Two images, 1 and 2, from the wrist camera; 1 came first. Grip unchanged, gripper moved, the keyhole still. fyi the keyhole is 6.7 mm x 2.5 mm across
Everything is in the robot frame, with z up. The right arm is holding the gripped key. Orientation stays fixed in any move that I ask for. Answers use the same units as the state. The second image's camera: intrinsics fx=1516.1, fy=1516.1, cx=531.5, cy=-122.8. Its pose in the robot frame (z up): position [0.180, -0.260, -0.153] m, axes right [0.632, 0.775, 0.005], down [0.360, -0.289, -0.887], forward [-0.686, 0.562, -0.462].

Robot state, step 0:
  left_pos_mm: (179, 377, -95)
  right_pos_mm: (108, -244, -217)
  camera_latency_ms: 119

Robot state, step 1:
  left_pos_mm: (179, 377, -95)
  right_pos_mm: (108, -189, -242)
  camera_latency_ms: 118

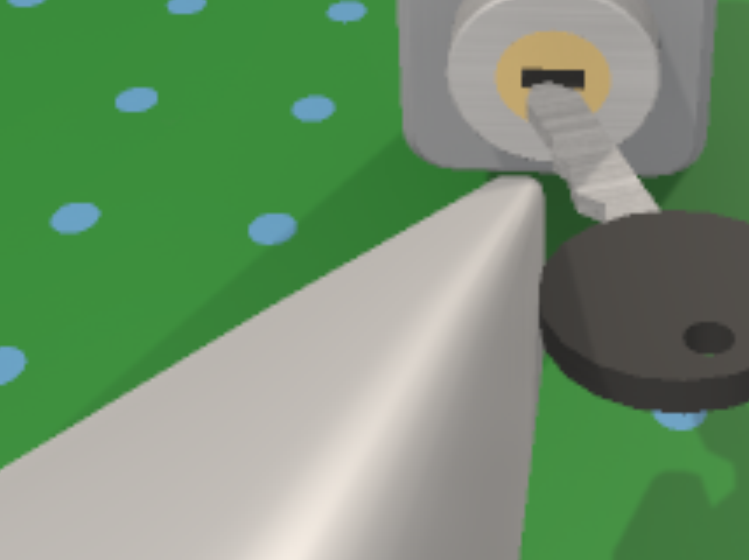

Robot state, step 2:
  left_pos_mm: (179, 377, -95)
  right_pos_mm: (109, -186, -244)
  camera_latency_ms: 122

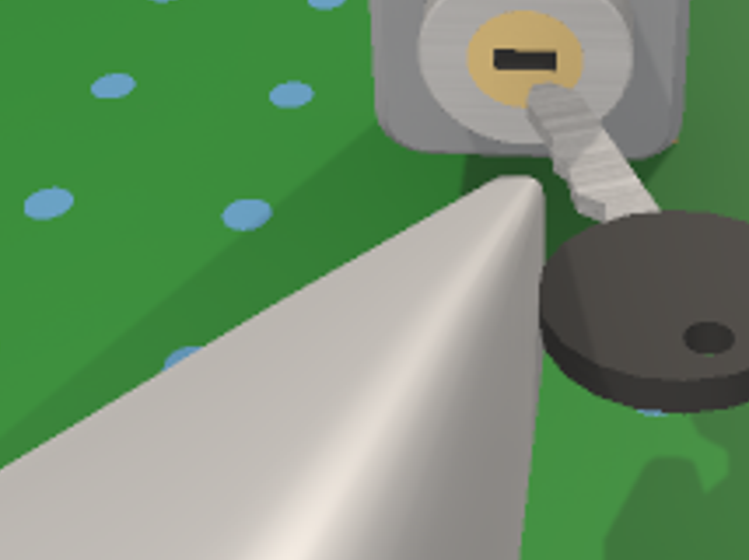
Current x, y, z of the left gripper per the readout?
(179, 377, -95)
